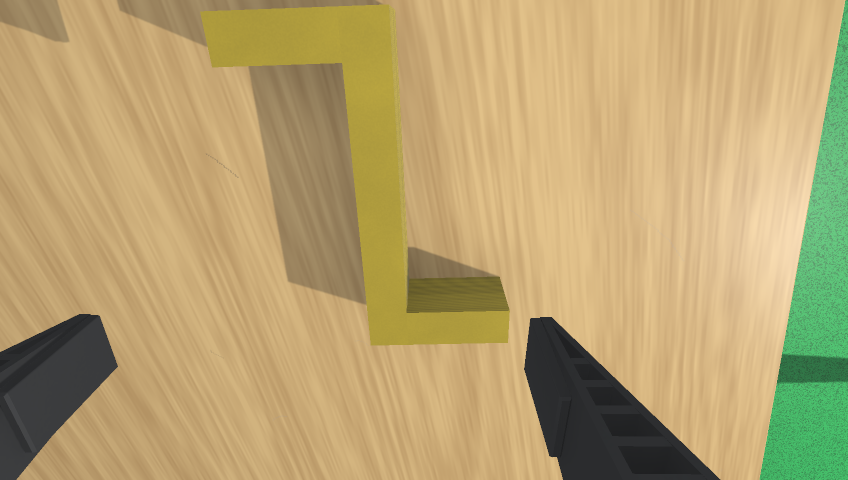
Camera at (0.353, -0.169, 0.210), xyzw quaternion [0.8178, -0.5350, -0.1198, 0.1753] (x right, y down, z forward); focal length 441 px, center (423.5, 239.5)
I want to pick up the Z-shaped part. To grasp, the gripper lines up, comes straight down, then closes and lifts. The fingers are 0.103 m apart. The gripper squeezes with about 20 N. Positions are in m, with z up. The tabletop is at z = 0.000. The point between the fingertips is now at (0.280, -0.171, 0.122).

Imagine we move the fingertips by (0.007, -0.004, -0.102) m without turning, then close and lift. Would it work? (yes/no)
yes

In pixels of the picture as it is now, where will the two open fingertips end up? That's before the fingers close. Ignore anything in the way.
(268, 190) and (495, 191)
